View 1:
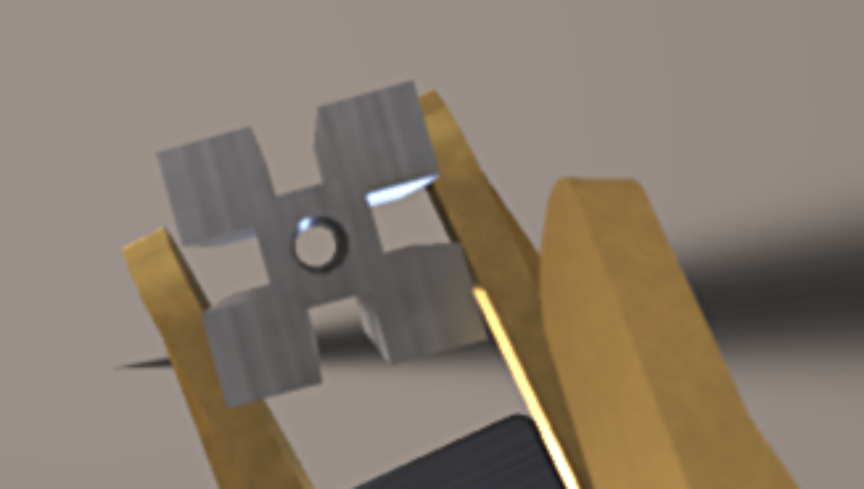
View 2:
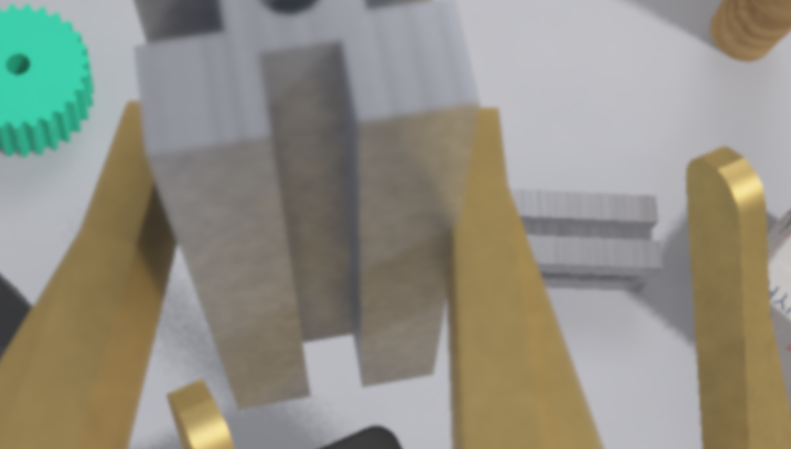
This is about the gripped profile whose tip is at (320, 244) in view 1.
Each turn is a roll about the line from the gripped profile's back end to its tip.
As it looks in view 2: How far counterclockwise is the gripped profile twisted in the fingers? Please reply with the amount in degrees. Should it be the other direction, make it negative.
+12
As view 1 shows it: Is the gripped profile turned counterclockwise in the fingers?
no
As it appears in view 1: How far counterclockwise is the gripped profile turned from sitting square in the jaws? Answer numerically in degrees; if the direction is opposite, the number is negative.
-12
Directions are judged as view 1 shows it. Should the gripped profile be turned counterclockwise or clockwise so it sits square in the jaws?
counterclockwise
